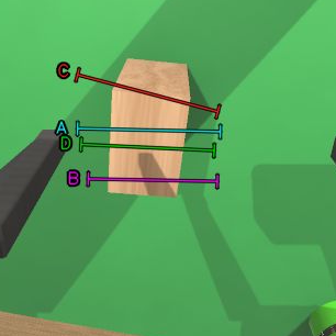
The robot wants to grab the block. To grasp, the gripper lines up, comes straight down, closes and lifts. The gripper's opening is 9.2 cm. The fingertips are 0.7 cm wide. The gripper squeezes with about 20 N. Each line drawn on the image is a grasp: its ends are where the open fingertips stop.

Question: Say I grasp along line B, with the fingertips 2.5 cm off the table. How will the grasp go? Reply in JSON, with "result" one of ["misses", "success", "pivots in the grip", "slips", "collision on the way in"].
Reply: {"result": "misses"}
